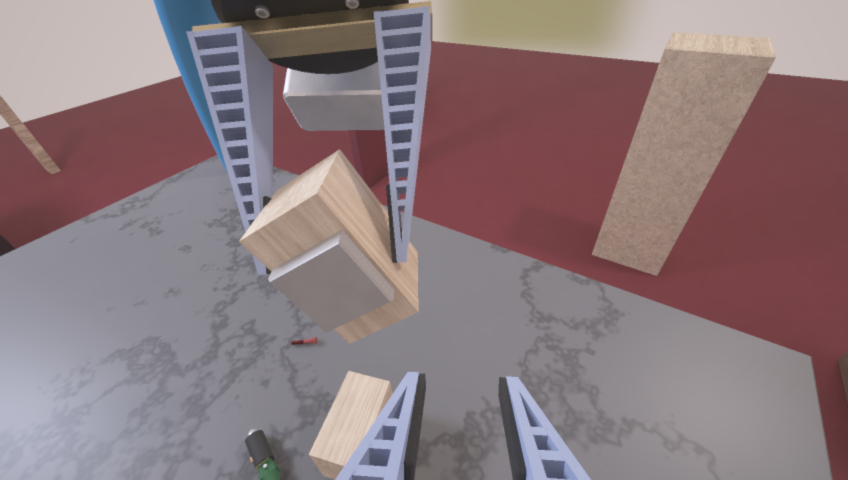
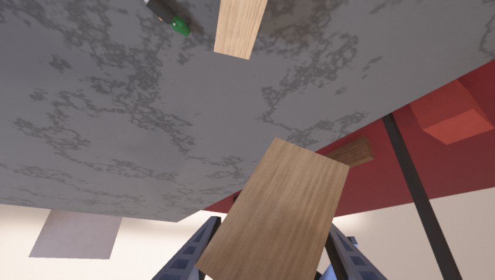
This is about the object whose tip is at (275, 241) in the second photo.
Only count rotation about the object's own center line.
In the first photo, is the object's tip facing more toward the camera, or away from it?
Toward
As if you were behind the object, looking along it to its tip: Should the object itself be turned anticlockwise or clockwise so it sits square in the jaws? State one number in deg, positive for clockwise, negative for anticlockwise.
-26.1
